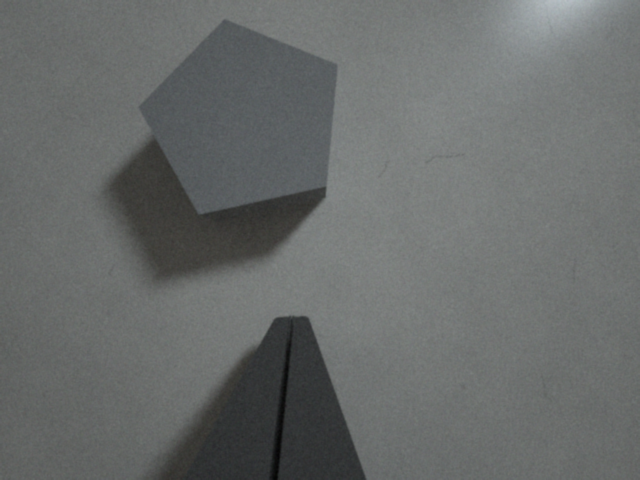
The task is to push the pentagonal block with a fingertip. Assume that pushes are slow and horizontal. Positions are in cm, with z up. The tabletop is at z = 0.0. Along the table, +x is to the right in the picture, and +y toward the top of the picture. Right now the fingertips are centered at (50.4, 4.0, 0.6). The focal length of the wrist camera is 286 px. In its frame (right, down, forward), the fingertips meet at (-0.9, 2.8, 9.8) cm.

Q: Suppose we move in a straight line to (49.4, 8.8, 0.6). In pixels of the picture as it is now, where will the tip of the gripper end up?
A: (265, 182)

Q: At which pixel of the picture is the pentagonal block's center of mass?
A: (250, 127)

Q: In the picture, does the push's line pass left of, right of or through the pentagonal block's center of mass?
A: Through it

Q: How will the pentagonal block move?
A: It slides along with almost no turn.
